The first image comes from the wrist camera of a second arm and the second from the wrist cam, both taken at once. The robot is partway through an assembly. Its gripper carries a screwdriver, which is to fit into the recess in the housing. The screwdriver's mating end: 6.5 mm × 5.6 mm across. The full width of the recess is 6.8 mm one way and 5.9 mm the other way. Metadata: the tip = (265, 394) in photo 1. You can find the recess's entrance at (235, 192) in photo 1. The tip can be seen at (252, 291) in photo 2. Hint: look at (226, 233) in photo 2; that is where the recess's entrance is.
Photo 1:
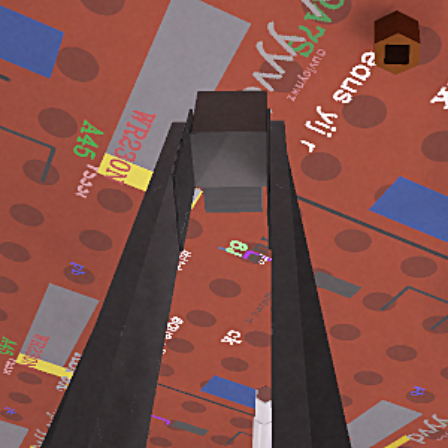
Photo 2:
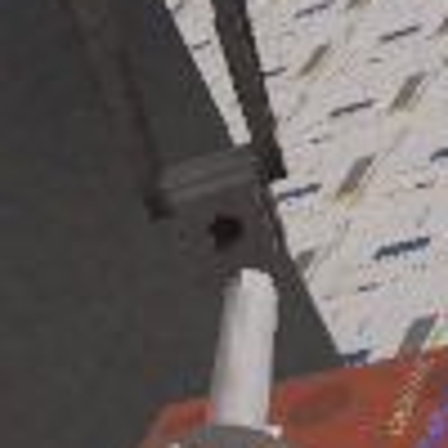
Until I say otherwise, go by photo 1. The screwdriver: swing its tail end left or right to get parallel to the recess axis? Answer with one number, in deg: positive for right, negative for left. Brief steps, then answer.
Tip at (265, 394)
20 mm back along its center line: (263, 433)
If it were straight, that would be at (266, 433)
The difference has a component of 3.4 px left
At about 3.25 px/mm, that's 3.4 / 3.25 = 1.0 mm
Its tail end leans asin(1.0 / 20) = 3° that way, so its tip points right
=> 3
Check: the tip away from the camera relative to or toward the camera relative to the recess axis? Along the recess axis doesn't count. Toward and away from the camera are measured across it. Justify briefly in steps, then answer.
Photo 1: tip at (265, 394), recess at (235, 192)
Photo 2: tip at (252, 291), recess at (226, 233)
Let g be the gap along the axis, d the offset away from photo 1's camera, and s the offset to the right in photo 1
s ≈ 5.5 mm
In photo 1 it looks 58.6 mm out along the axis: 0.76 g - 0.64 d + 0.01 s = 58.6
In photo 2 it looks 7.3 mm out along the axis: 0.23 g + 0.94 d - 0.25 s = 7.3
Solving: g = 70.3 mm, d = -8.0 mm
=> toward
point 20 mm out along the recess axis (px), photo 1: (238, 251)
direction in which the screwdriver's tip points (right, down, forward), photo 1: [0.03, -0.85, -0.53]
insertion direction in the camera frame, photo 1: [-0.02, -0.85, -0.53]
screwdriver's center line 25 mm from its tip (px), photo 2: (244, 351)
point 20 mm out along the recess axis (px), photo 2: (226, 264)
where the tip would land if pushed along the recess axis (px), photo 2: (245, 178)
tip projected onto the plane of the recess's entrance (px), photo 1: (259, 213)
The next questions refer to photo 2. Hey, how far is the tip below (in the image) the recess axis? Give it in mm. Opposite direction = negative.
-9.1
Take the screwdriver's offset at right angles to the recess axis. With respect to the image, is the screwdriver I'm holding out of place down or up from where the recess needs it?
up
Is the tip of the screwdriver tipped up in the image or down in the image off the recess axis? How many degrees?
up, 1 degree
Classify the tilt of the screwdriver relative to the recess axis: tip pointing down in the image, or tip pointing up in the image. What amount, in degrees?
up, 1 degree
